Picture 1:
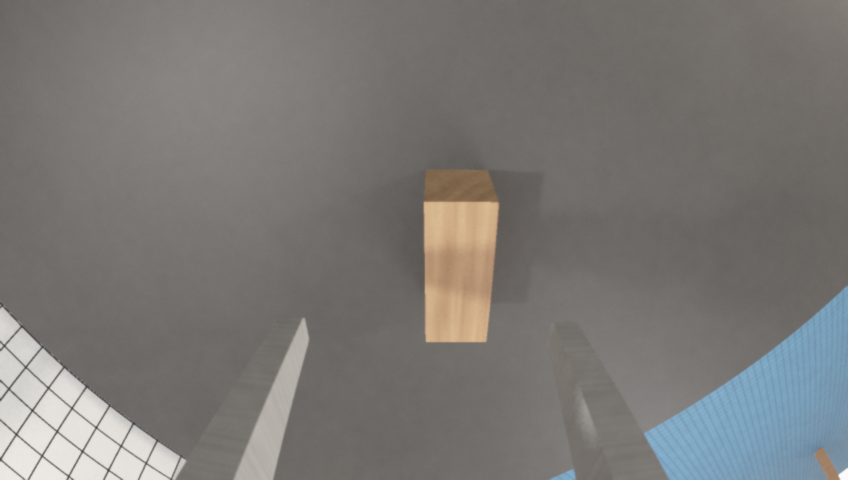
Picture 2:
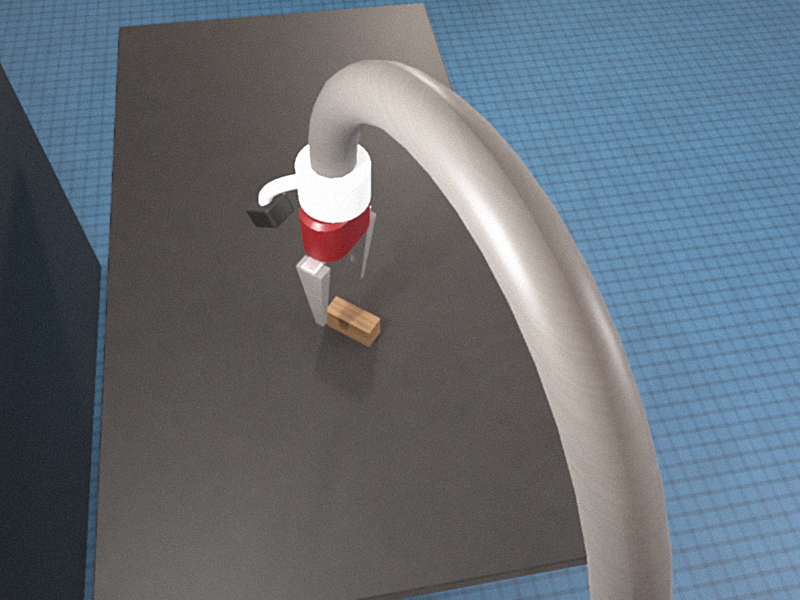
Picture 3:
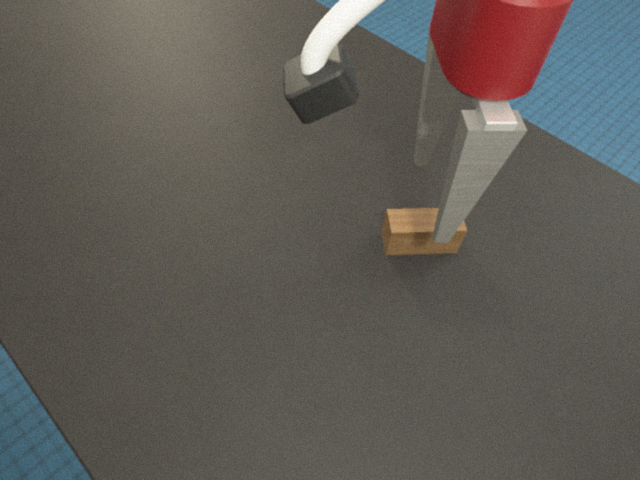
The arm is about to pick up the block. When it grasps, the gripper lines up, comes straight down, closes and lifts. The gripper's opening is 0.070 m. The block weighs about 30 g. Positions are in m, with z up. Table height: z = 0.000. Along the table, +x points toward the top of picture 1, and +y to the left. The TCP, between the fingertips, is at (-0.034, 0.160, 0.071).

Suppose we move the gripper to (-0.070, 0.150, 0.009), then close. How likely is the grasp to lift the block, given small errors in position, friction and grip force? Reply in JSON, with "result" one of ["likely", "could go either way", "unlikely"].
{"result": "likely"}
